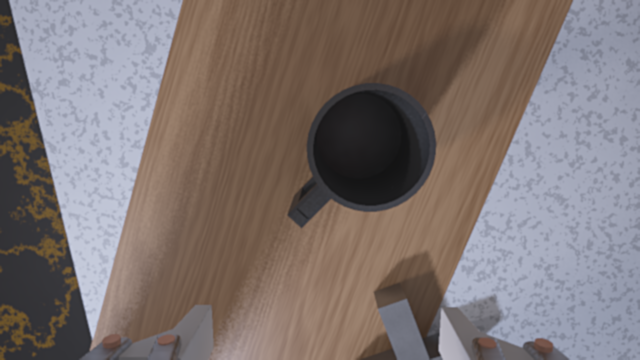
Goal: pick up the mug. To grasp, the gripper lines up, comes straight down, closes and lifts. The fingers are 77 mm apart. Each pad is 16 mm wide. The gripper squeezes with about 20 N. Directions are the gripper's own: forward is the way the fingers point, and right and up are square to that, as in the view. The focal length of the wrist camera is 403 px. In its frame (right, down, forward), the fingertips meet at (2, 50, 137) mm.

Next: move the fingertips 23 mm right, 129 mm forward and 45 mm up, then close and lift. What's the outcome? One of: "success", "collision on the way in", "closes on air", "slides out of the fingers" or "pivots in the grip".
success

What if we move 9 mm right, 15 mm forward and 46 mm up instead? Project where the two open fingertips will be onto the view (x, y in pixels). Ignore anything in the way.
(242, 185) and (461, 186)

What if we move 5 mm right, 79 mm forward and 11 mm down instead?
(263, 265) and (407, 266)

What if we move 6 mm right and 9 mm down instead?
(231, 350) and (456, 352)

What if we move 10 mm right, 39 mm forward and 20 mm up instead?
(258, 233) and (440, 234)

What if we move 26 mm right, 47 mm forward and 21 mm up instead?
(299, 227) and (474, 228)

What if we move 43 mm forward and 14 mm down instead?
(240, 304) and (411, 305)

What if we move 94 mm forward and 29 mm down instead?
(259, 285) and (392, 286)
